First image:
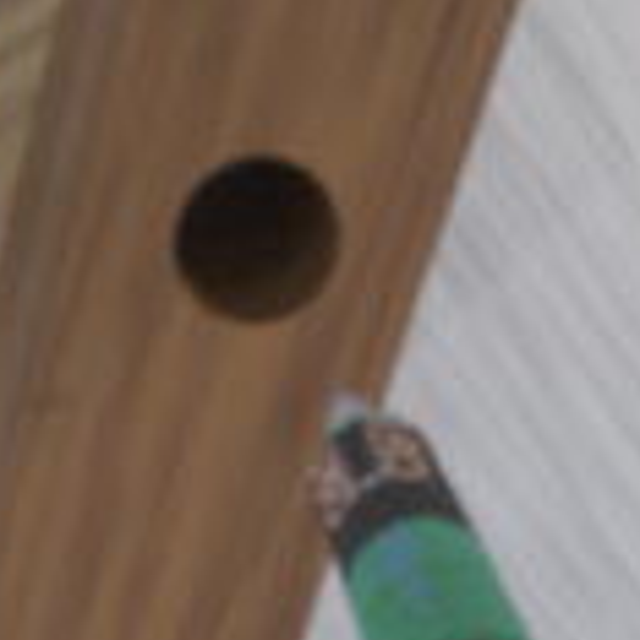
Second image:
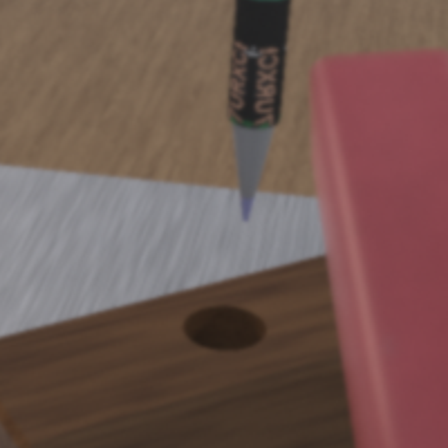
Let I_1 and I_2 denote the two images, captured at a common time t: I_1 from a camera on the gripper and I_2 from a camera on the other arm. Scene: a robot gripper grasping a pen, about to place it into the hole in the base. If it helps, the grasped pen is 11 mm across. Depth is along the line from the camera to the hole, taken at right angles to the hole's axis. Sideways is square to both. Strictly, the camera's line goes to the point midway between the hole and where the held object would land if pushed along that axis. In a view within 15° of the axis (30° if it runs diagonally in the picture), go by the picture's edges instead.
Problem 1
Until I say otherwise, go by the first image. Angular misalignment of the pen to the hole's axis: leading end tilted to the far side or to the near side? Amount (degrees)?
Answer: far side, 3 degrees

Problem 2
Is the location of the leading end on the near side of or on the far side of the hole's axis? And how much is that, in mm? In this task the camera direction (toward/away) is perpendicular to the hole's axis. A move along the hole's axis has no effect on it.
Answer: far side, 12.8 mm

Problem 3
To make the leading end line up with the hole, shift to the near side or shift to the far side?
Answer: near side
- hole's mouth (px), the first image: [256, 242]
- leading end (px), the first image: [341, 398]
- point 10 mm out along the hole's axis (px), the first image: [270, 264]
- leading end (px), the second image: [245, 220]
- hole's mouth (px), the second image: [224, 327]
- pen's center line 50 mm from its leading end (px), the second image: [262, 3]
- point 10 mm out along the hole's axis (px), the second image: [226, 286]
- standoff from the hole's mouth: 18.9 mm
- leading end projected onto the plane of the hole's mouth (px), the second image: [241, 297]
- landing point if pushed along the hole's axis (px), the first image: [311, 347]

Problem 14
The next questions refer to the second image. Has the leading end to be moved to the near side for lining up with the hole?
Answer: yes

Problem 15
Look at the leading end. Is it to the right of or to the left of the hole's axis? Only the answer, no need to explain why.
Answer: right

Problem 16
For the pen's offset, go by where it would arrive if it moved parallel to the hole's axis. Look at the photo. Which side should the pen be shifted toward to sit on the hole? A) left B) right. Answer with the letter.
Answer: A
